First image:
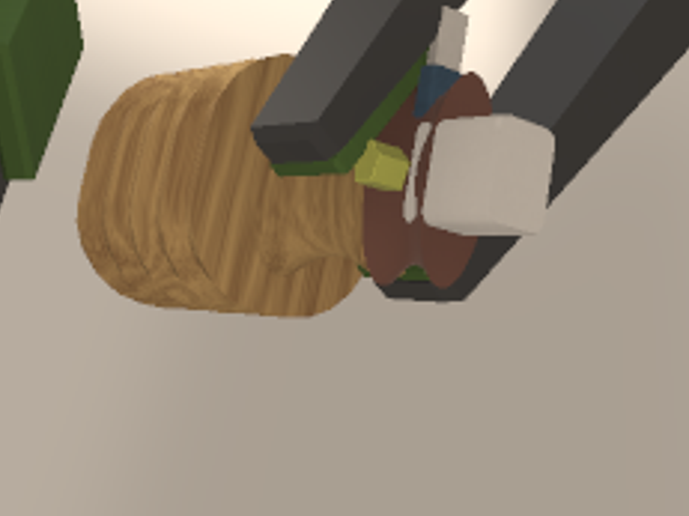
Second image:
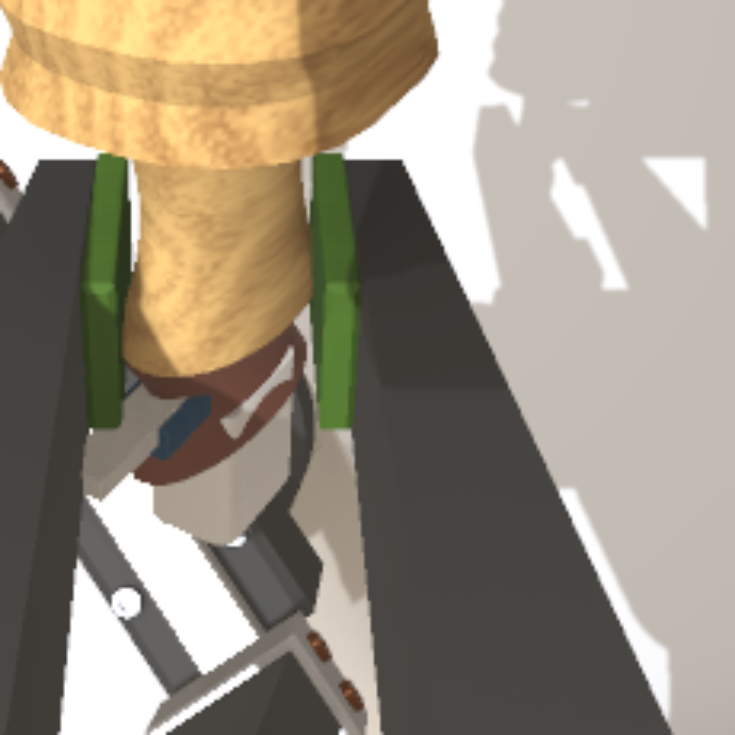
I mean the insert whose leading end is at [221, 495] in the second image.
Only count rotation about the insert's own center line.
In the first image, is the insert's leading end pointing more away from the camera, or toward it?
Toward

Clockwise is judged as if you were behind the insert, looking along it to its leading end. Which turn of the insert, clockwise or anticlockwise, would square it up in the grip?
Anticlockwise

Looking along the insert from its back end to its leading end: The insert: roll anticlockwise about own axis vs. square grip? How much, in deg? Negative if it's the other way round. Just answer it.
-31

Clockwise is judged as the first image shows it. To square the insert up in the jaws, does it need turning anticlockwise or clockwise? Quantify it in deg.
Clockwise, 31°

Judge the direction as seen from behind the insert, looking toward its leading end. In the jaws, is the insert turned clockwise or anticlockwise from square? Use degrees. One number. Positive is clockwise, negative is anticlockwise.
+31
